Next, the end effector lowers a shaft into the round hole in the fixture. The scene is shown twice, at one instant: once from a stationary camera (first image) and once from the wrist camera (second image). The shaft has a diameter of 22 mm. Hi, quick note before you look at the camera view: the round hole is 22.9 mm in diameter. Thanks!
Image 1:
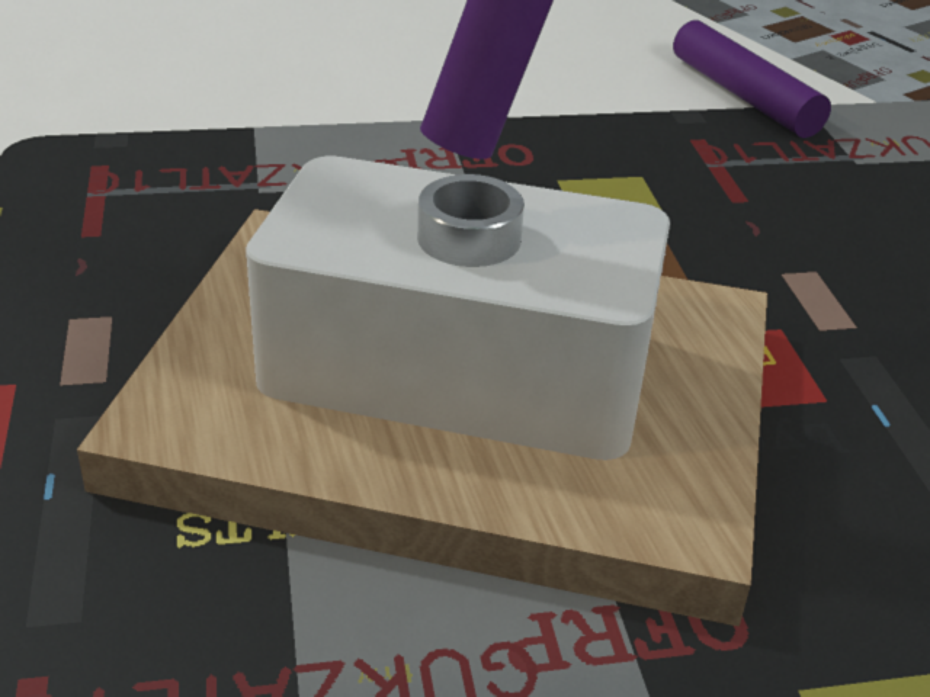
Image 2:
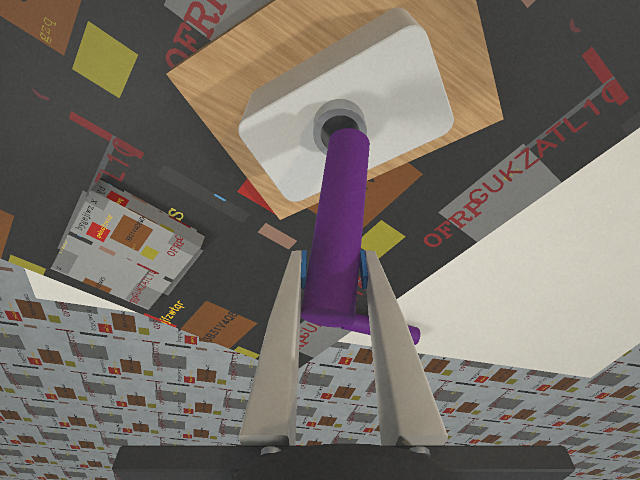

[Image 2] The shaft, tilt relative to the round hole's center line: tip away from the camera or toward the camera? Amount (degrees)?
Toward, 17°
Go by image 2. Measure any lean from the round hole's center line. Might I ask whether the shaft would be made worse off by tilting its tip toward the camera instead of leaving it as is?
Yes
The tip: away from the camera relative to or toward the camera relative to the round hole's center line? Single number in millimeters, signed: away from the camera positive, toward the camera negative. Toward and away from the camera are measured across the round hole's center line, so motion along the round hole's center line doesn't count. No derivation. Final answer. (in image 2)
-3
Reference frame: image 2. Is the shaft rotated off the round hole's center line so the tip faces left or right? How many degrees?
Right, 10°
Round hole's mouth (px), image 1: x=471, y=199
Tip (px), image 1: x=456, y=140
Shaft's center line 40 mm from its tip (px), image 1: x=507, y=7
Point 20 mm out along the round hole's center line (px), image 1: x=474, y=138
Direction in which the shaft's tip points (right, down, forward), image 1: [-0.35, 0.83, 0.44]
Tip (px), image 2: x=349, y=144
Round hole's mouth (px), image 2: x=340, y=134
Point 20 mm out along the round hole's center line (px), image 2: x=341, y=150
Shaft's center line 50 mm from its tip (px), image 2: x=339, y=221
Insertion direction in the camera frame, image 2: [0.00, -0.65, 0.76]
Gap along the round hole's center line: 19 mm
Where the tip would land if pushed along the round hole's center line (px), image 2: x=347, y=128
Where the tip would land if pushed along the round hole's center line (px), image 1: x=453, y=199
